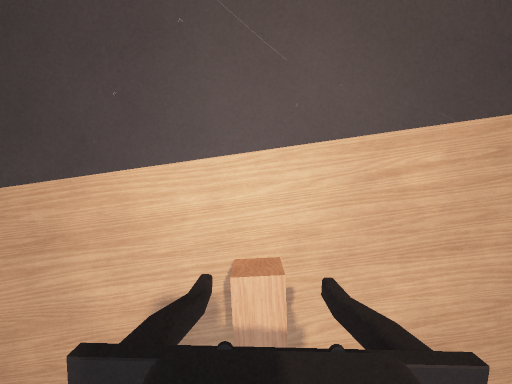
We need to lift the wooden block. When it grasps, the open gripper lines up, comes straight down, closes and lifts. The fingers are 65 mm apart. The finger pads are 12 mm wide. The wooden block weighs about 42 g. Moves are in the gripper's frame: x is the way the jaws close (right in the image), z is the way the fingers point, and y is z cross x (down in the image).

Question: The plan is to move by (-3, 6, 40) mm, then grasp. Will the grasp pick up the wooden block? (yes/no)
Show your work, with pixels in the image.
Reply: Open fingertips: (218, 264) and (301, 266)
Their height above the table: 9 mm
Way in: clear.
The fingers overlap it by 21 mm from their tips.
Width at the pads: 37 mm
Once gripped, the pads press on it head-on.
Weight: about 42 g
Center of mass: (259, 304), 29 mm horizontally from the middle of where it's gripped
The pads can hold that.
Answer: yes
